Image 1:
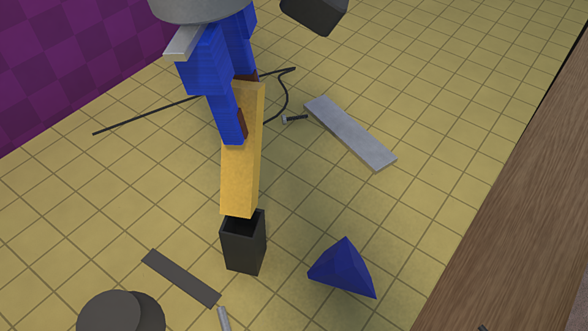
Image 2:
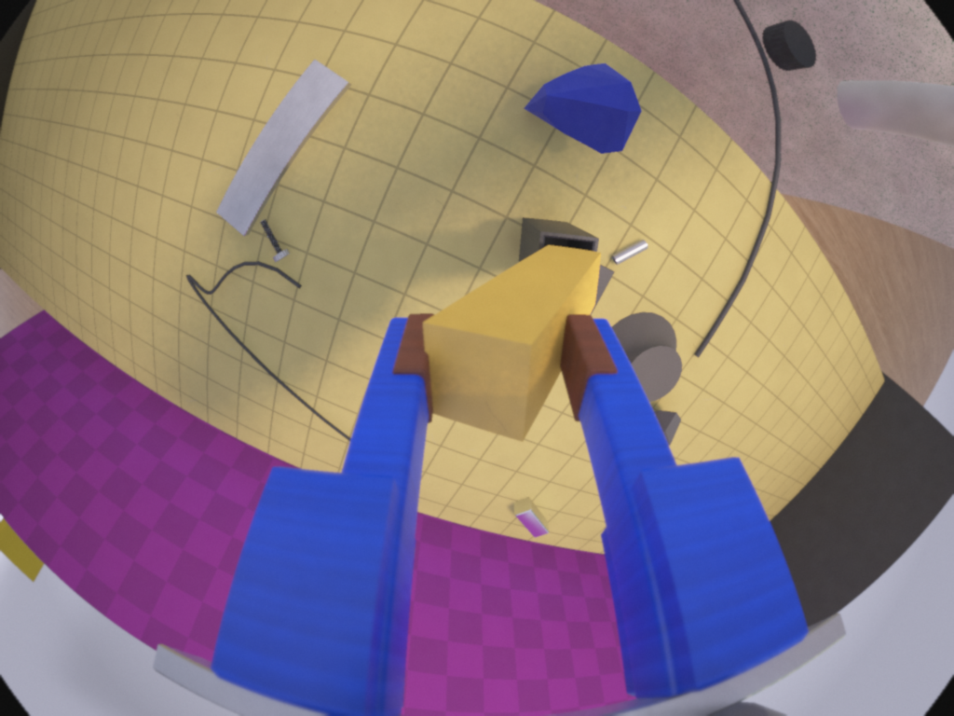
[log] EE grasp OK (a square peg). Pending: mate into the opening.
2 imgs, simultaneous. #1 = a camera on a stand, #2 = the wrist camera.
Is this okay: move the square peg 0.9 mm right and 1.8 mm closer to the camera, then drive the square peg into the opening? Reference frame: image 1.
No. Swing the square peg's back end 9° left and 25° closer to the camera, pivoting on its tip. Turn it 3° clockwise, as seen from its back end. Then make that move, and push it straight in.
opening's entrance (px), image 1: [241, 220]
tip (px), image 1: [239, 208]
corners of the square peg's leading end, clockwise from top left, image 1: [228, 199], [257, 204], [250, 218], [219, 213]
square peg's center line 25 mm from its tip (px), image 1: [240, 184]
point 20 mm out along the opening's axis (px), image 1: [240, 208]
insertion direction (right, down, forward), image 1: [-0.01, 0.64, 0.77]
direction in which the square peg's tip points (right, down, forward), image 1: [-0.09, 0.91, 0.40]
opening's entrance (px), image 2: [566, 264]
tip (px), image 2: [572, 274]
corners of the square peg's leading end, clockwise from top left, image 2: [548, 245], [601, 252], [595, 304], [545, 295]
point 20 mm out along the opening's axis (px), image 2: [576, 273]
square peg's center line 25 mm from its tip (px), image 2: [561, 286]
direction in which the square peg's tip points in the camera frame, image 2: [0.44, -0.44, 0.78]
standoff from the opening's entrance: 17.3 mm
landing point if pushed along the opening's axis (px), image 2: [564, 266]
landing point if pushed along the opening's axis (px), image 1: [240, 219]
